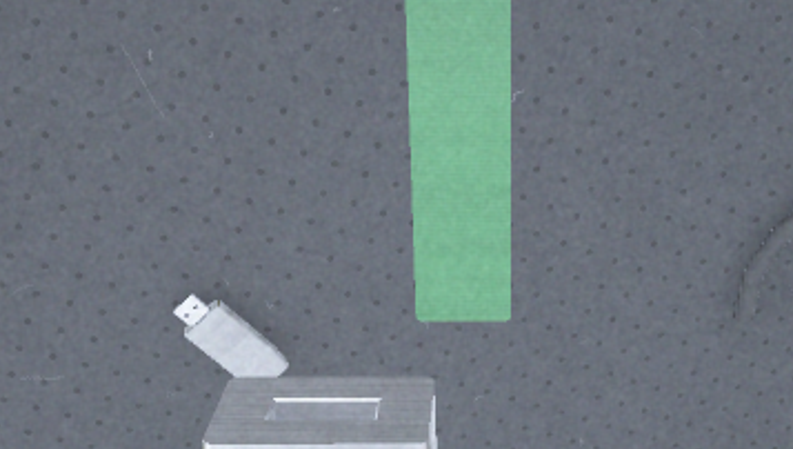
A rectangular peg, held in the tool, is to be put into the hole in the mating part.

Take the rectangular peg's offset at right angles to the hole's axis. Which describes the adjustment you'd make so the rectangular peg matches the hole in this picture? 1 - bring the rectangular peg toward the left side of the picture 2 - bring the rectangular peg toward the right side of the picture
1
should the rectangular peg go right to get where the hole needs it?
no
